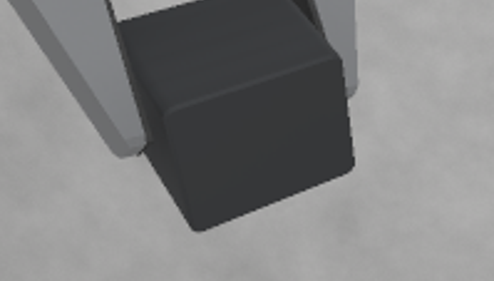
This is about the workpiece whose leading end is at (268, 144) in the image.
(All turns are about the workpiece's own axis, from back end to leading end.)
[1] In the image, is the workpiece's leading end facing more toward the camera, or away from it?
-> toward

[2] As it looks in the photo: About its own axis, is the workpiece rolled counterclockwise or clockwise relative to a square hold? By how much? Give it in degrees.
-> counterclockwise, 8 degrees
